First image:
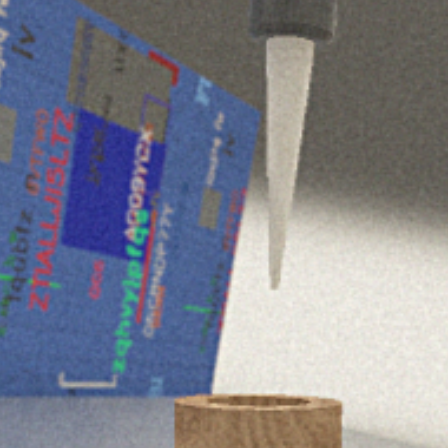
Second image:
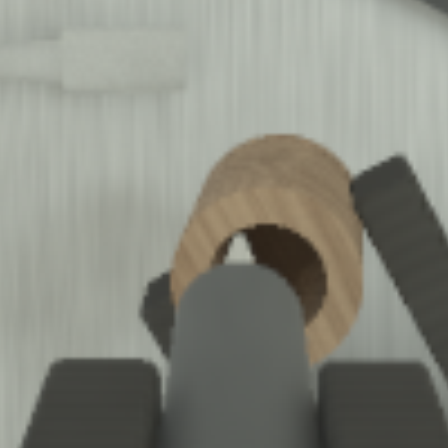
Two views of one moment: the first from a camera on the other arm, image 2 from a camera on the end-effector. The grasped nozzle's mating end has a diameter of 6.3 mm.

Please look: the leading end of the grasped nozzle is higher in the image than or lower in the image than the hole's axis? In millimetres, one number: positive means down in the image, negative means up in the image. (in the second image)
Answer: -8.3

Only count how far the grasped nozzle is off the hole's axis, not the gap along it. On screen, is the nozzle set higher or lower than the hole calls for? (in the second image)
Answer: higher

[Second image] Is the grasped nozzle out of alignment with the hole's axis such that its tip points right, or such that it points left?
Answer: left

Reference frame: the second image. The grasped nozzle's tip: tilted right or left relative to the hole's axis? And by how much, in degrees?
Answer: left, 4 degrees

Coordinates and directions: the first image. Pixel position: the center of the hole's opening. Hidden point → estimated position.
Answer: [258, 400]

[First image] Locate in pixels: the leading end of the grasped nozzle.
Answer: [274, 289]

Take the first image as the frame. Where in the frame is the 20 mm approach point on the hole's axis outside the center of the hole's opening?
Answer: [260, 243]

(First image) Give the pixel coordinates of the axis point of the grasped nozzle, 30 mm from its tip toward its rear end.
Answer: [289, 54]

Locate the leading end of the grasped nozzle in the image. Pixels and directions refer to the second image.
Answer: [239, 240]

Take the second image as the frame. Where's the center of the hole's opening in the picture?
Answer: [266, 282]

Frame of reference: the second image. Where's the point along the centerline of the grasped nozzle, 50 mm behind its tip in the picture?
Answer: [238, 386]

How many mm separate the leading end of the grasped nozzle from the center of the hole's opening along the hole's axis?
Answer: 14.5 mm

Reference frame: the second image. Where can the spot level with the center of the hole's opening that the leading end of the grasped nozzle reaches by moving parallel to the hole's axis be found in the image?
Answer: [247, 211]

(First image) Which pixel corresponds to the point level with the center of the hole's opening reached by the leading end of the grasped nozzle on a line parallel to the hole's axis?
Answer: [272, 395]

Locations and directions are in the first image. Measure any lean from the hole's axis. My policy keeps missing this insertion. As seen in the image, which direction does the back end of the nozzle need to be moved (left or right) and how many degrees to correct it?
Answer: Left, 3 degrees

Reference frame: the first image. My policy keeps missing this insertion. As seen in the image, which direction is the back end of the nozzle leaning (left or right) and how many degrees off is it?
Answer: Right, 3 degrees
